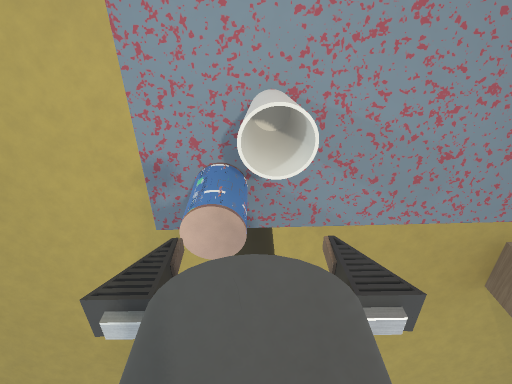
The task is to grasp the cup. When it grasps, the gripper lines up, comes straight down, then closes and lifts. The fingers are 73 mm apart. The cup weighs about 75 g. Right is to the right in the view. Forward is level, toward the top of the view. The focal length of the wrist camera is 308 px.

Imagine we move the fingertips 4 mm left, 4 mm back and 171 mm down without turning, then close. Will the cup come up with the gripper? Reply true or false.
true
